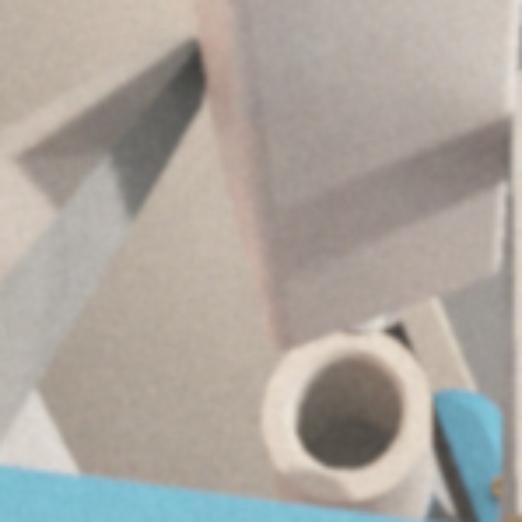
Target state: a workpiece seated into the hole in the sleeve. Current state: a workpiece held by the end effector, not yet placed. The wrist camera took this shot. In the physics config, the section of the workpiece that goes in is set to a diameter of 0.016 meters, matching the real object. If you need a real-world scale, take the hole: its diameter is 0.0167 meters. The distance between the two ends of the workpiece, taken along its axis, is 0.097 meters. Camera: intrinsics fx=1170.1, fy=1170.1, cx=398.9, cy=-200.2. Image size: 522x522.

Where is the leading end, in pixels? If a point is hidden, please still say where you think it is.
(357, 280)
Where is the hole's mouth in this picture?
(347, 409)
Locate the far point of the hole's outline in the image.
(342, 355)
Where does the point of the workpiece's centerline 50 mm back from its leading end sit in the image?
(347, 80)
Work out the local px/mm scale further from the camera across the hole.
6.8
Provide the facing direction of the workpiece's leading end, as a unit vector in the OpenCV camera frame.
[0.00, 0.72, 0.69]
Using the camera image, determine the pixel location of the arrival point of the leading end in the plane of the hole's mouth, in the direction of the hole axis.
(364, 378)
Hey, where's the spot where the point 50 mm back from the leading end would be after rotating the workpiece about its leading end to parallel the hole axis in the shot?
(339, 41)
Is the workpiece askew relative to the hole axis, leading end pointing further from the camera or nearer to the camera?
Further
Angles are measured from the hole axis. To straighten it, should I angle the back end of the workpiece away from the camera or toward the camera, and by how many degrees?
Away from the camera, 6 degrees
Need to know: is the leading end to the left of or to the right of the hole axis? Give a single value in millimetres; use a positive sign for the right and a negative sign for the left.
3.0
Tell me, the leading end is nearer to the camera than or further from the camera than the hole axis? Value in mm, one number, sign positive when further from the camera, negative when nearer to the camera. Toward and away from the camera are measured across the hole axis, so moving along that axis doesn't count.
4.2
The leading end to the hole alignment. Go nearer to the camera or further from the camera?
Nearer
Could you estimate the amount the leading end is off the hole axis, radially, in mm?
5.2 mm
